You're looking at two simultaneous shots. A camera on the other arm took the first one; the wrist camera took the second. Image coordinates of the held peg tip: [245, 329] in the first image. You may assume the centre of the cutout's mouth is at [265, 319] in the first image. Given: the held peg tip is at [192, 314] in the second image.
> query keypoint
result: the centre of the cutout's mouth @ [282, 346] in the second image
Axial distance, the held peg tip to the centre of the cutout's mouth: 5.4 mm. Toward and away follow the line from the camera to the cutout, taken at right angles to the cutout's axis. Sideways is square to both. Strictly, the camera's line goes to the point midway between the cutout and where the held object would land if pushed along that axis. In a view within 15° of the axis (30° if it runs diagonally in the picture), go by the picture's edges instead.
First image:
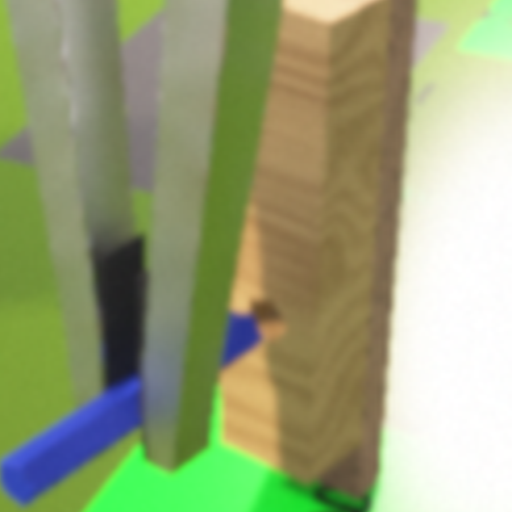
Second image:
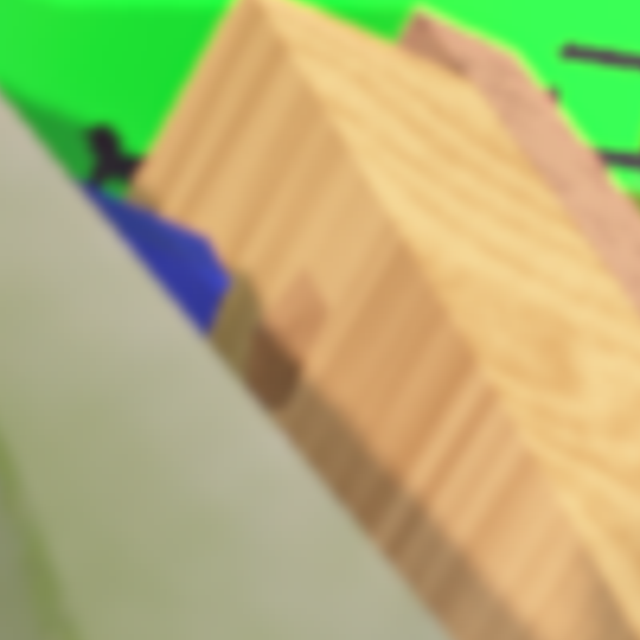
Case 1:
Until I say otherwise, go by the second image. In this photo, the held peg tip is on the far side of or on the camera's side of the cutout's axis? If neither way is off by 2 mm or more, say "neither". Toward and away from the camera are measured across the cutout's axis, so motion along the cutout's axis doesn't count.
neither
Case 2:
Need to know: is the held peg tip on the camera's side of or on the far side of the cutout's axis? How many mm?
0.6 mm to the camera's side
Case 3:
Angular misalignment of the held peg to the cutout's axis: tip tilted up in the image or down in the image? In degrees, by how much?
0°
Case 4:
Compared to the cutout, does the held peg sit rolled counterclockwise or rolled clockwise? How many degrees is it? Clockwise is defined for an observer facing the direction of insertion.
0°
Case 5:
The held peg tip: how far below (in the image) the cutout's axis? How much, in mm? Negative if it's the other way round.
0.2
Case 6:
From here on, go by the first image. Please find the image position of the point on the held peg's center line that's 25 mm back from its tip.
[146, 395]
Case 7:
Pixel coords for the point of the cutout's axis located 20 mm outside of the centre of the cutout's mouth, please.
[189, 370]
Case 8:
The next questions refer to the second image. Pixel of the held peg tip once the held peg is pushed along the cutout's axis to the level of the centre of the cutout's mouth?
[285, 352]
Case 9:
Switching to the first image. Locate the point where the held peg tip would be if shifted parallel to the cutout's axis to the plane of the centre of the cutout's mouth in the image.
[265, 316]
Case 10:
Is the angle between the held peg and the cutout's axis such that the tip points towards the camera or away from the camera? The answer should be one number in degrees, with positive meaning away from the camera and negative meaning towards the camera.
0
